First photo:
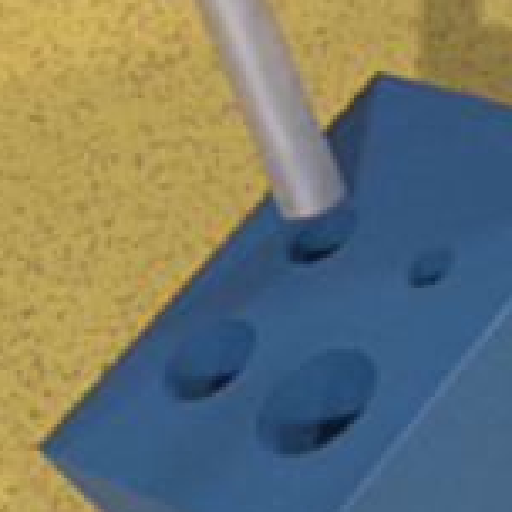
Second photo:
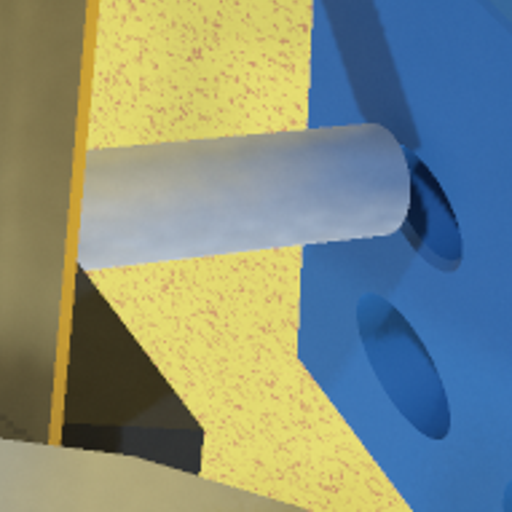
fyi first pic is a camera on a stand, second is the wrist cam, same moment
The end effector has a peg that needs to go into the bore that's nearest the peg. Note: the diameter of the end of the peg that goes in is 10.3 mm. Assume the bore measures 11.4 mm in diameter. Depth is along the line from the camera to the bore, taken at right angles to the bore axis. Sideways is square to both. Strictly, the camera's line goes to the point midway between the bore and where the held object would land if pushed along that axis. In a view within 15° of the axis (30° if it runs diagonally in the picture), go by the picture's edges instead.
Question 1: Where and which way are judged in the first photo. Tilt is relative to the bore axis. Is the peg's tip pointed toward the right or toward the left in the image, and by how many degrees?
Toward the left, 15°

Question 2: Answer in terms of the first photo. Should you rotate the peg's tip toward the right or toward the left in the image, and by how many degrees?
Toward the right, 15°

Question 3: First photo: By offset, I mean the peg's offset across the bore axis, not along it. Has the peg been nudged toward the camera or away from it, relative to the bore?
Away from it

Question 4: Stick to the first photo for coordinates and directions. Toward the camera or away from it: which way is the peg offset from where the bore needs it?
Away

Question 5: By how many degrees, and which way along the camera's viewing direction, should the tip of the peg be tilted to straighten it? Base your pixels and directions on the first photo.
13° away from the camera

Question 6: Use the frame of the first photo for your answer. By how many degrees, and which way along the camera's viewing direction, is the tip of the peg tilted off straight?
13° toward the camera

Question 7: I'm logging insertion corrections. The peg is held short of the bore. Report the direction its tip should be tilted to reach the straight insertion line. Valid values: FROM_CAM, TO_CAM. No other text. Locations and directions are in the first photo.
FROM_CAM

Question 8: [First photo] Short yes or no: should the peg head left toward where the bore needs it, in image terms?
Yes

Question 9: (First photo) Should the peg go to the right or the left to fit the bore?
It should go to the left.
